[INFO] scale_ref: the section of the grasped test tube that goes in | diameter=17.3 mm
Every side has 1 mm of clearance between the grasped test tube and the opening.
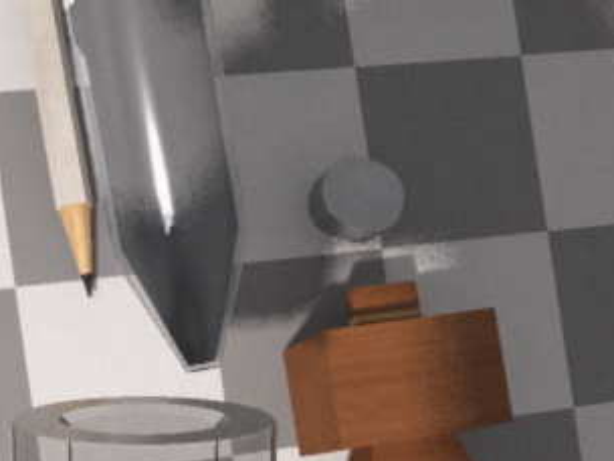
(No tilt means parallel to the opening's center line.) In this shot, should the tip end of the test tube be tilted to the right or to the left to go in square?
It should be tilted to the left.
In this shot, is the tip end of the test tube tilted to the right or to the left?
It's tilted to the right.
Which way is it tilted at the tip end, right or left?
right
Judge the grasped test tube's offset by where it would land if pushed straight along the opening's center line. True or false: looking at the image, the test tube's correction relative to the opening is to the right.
False
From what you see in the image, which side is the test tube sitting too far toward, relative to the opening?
The right
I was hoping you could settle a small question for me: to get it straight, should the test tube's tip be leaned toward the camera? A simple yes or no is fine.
No
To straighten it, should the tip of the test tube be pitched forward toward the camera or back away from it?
The tip should be pitched back away from the camera.
